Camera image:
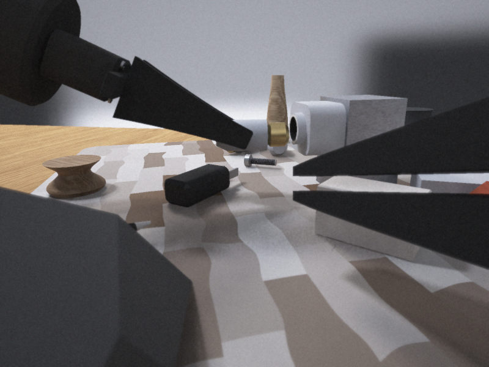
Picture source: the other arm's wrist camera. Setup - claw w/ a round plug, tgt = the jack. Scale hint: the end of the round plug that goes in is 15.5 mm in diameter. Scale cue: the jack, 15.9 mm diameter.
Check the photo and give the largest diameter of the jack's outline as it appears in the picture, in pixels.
25 px
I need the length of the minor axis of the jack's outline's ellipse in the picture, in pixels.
7 px
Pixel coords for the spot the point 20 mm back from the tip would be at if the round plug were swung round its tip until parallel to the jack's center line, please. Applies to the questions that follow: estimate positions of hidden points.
(257, 135)
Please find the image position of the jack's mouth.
(293, 128)
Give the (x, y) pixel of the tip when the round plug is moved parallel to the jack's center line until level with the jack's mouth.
(294, 134)
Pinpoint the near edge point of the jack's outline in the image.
(297, 128)
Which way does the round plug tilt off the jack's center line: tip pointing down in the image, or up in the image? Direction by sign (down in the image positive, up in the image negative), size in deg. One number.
1
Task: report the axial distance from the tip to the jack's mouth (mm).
4.4 mm
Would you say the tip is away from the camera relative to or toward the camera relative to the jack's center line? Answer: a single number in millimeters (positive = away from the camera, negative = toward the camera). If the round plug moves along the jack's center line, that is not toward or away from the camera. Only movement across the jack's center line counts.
-1.9
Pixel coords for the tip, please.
(287, 134)
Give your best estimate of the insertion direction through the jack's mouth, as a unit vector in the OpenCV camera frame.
[0.99, -0.07, 0.15]
